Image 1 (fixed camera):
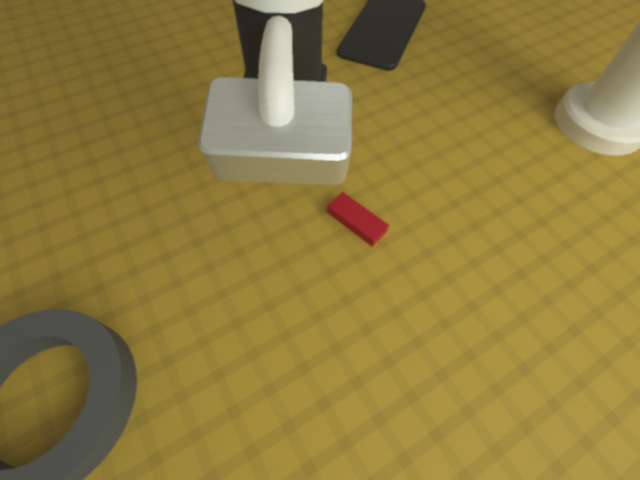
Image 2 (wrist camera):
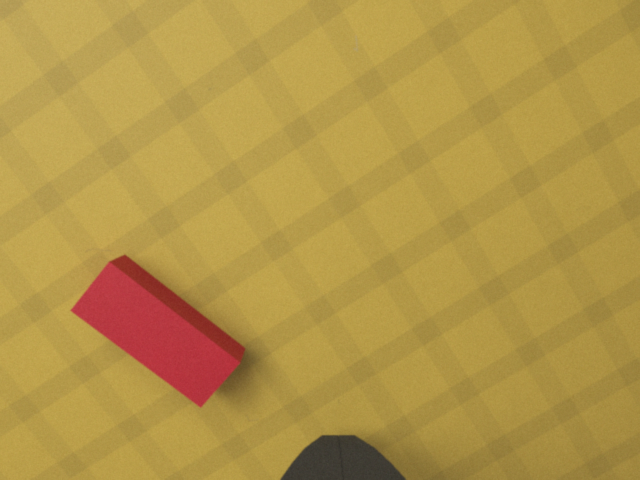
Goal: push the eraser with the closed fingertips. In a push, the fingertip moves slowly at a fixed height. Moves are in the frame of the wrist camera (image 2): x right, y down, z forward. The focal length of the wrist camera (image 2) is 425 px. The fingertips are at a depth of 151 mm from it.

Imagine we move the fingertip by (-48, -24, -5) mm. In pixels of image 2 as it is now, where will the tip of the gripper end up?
(200, 374)

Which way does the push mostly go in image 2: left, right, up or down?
left

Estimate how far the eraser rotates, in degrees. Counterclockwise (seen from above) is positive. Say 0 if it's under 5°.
-14
